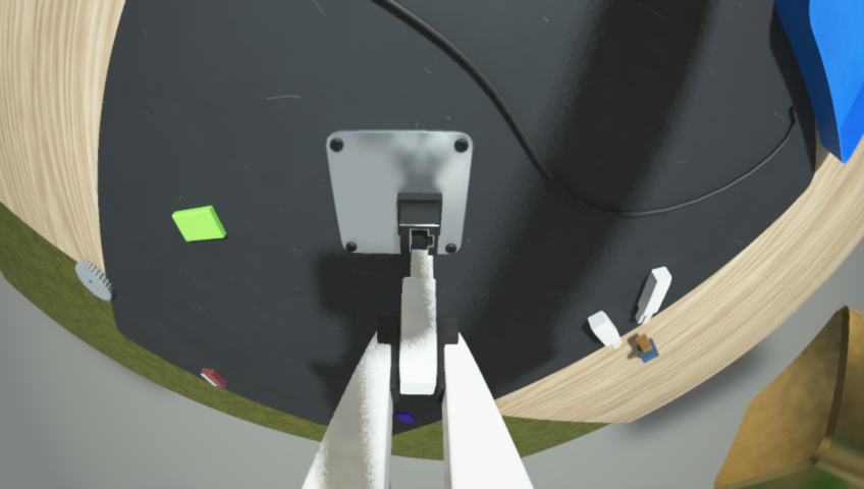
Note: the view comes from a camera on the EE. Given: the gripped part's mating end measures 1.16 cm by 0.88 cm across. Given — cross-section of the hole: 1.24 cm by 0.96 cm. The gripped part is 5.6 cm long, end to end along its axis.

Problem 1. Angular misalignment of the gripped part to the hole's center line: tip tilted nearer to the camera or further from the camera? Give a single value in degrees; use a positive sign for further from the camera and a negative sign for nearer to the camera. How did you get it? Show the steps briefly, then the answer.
Tip at (419, 258)
50 mm back along its center line: (417, 371)
If it were straight, that would be at (417, 366)
The difference has a component of 6.0 px further from the camera
At about 1.32 px/mm, that's 6.0 / 1.32 = 4.5 mm
Its tail end leans asin(4.5 / 50) = 5° that way, so its tip points nearer to the camera
So: -5
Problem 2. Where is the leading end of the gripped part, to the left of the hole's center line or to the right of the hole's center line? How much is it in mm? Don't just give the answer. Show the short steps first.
Tip at (419, 258), hole at (419, 240)
Gap along the axis ≈ 6.4 mm
Pushed straight in, it lands at (419, 248)
Its miss has a component of 0.2 px to the right
Scale that way ≈ 2.32 px/mm
Offset = 0.2 / 2.32 = 0.1 mm
So: Right, 0.1 mm
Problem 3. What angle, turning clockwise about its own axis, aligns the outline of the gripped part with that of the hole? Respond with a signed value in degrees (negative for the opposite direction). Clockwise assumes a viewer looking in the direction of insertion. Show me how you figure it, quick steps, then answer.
Across its tip, its midline runs from (408, 258) to (429, 259)
Matched to the hole, that would run from (408, 258) to (429, 258)
So it's rolled about 2° clockwise
So: -2
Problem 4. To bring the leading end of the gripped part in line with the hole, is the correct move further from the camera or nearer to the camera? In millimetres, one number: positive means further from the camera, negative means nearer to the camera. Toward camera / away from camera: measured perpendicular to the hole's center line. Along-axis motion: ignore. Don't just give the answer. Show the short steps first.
Tip at (419, 258), hole at (419, 240)
Gap along the axis ≈ 6.4 mm
Pushed straight in, it lands at (419, 248)
Its miss has a component of 7.4 px further from the camera
Scale that way ≈ 1.73 px/mm
Offset = 7.4 / 1.73 = 4.3 mm
So: -4.3
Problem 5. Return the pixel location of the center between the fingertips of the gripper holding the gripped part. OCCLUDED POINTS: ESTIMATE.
(417, 327)
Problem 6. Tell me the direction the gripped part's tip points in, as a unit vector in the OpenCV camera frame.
[-0.01, -0.73, 0.68]
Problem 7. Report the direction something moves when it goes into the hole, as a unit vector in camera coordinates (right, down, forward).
[-0.02, -0.67, 0.75]
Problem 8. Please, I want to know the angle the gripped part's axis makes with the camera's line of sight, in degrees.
50°
